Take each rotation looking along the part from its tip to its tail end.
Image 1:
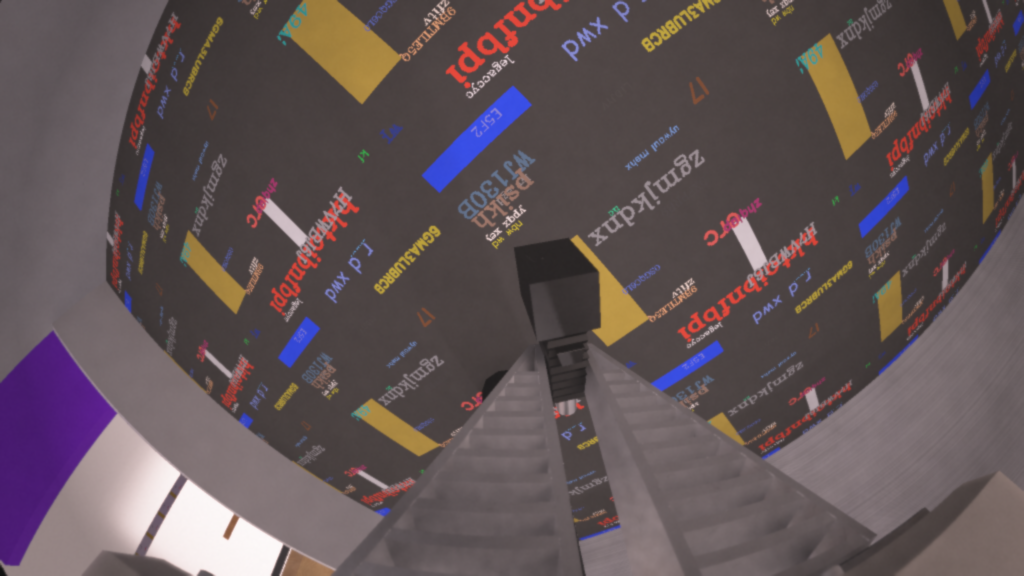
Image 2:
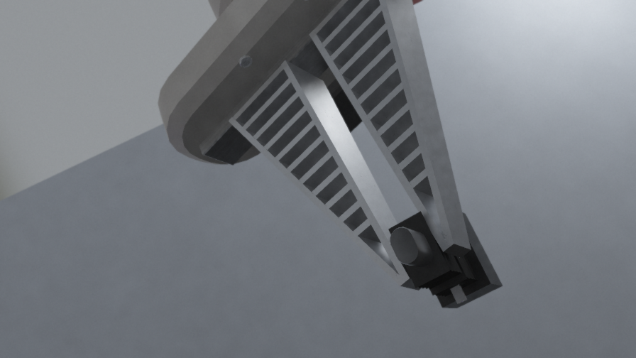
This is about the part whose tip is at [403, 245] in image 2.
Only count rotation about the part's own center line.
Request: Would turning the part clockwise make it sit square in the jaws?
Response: no
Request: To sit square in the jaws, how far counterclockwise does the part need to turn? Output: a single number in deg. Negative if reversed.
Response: +8
